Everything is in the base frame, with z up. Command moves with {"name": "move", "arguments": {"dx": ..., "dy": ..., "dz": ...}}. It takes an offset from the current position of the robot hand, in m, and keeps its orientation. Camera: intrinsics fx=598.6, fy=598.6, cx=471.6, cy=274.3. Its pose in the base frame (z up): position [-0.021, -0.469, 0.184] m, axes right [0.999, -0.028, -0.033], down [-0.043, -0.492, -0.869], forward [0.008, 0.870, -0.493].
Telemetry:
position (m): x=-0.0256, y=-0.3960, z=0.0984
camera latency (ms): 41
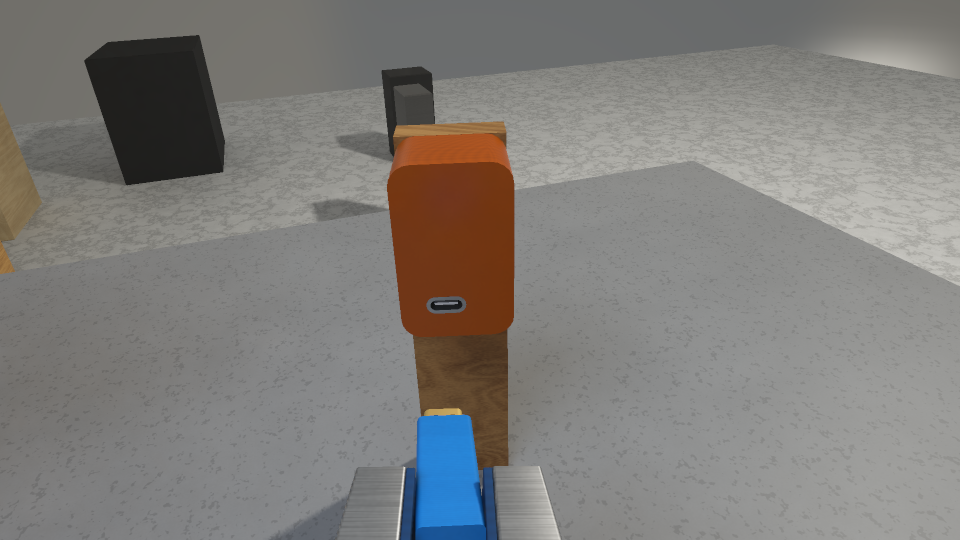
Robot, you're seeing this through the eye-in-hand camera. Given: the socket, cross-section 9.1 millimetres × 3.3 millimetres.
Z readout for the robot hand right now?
0.0984

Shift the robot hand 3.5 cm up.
{"name": "move", "arguments": {"dx": 0.0000, "dy": 0.0000, "dz": 0.0350}}
